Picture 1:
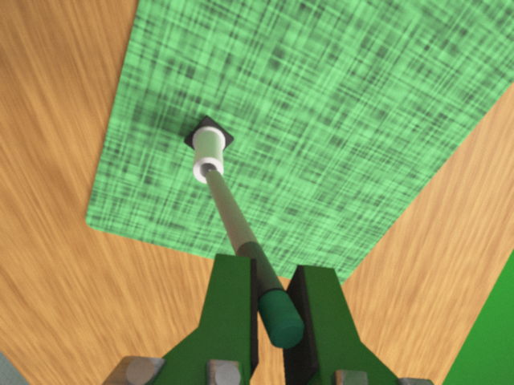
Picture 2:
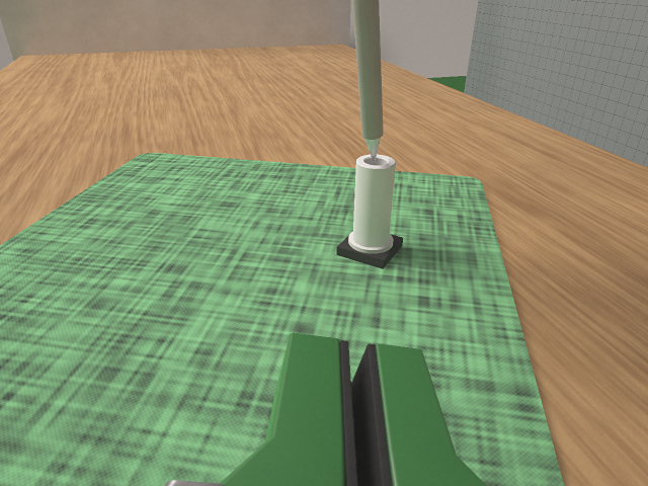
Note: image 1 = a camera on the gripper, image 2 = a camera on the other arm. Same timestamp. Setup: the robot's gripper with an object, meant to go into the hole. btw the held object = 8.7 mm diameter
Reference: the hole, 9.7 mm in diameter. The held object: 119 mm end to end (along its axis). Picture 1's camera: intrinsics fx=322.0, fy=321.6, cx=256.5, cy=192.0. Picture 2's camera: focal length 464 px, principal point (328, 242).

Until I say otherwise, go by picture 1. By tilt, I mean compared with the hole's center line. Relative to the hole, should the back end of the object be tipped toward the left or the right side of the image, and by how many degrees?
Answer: Toward the left side, 9 degrees
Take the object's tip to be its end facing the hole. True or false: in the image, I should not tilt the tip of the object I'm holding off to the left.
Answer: True
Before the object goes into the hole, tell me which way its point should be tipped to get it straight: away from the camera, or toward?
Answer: Toward
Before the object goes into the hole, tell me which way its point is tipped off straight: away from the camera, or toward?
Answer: Away
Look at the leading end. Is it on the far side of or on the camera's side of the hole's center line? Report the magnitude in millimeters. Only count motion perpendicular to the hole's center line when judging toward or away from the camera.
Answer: 1 mm to the camera's side
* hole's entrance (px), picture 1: (208, 170)
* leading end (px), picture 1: (210, 170)
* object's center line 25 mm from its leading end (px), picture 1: (217, 186)
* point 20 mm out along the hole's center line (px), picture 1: (207, 190)
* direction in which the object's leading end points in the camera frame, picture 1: [-0.28, -0.38, 0.88]
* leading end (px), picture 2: (374, 161)
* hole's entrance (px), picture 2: (376, 160)
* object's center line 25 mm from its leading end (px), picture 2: (371, 105)
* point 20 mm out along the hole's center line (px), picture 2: (379, 113)
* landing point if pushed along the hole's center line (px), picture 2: (373, 161)
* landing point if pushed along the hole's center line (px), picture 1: (210, 169)
